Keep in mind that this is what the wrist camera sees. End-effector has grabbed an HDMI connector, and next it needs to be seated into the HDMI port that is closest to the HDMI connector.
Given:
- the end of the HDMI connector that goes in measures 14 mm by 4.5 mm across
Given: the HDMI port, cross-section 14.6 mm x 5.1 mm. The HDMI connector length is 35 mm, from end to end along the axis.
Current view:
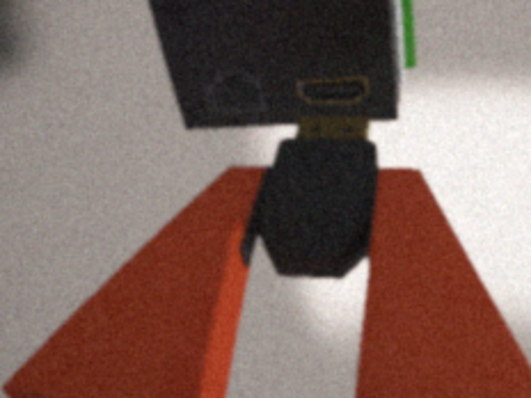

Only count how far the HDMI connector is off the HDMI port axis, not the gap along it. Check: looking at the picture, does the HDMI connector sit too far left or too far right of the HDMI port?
Too far right
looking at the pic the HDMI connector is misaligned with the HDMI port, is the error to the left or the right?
to the right
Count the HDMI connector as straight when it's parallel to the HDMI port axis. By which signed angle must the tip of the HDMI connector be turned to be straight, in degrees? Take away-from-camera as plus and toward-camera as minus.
+6°
